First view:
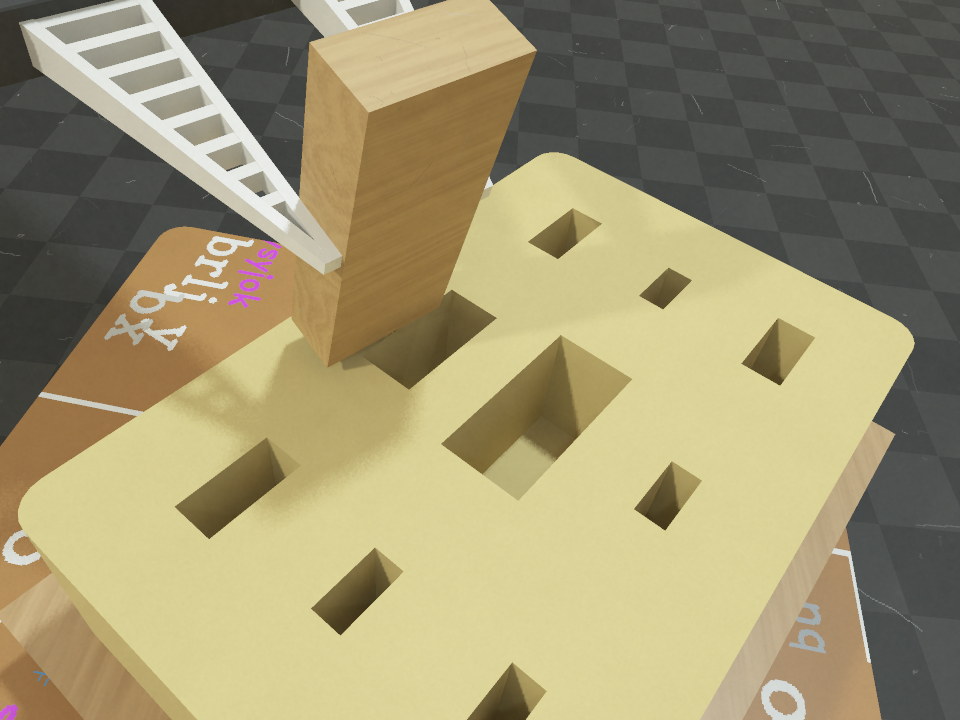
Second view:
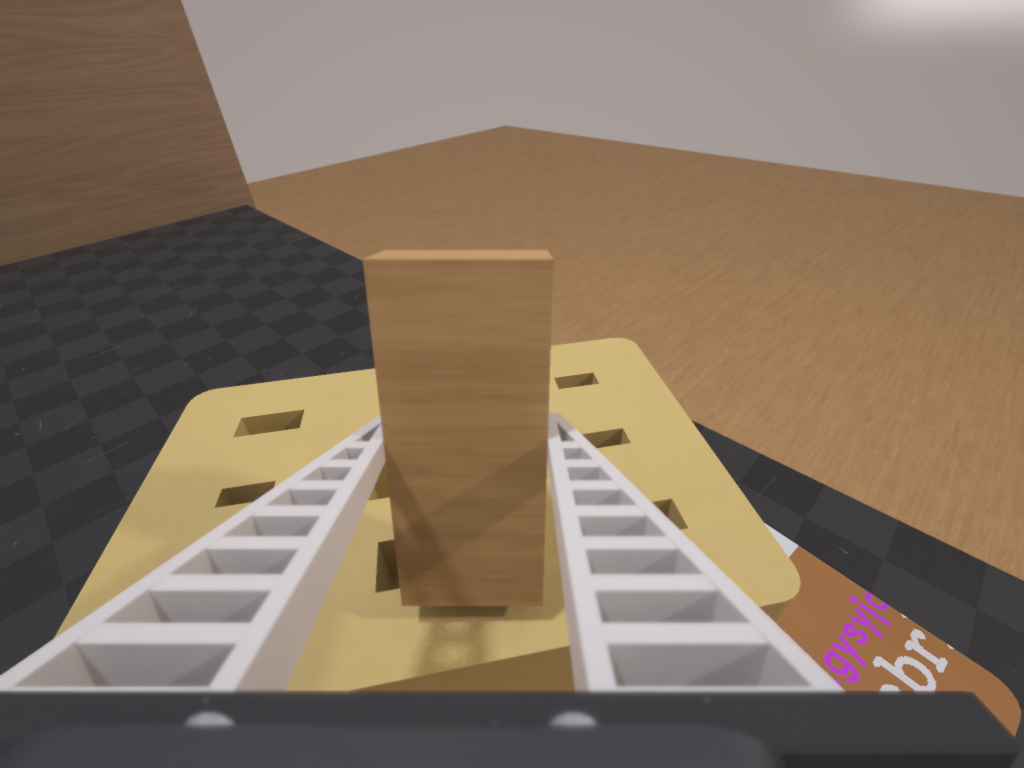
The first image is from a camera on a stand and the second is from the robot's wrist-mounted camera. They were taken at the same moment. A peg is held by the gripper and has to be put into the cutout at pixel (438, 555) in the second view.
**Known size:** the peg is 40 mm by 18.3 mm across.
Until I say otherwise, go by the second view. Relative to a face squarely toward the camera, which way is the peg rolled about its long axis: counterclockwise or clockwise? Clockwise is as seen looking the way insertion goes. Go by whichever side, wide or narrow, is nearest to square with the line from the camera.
Clockwise

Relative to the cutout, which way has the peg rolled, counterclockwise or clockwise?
Clockwise

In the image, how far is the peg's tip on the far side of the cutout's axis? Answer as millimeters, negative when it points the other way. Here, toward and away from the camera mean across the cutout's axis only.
-16.7

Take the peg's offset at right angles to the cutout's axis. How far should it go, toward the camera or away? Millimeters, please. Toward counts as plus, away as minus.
-16.7 mm

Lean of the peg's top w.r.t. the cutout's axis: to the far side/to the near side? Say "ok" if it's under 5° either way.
Far side

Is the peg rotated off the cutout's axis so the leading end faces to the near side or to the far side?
Near side

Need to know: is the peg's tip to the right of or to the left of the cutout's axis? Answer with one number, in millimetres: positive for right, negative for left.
9.6

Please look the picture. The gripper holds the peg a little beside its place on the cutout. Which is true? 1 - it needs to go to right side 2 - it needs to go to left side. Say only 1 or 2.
2
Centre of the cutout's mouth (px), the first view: x=431, y=336
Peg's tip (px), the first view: x=367, y=312
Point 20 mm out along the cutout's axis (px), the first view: x=435, y=287
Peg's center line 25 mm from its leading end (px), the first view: x=379, y=264
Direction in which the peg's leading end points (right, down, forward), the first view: [-0.25, 0.47, 0.85]
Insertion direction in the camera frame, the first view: [-0.09, 0.68, 0.73]
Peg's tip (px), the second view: x=474, y=581
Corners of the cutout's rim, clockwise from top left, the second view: x=378, y=542, x=493, y=522, x=501, y=569, x=375, y=593
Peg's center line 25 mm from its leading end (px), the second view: x=472, y=513
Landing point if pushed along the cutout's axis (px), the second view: x=476, y=593
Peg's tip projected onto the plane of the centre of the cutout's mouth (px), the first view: x=368, y=329
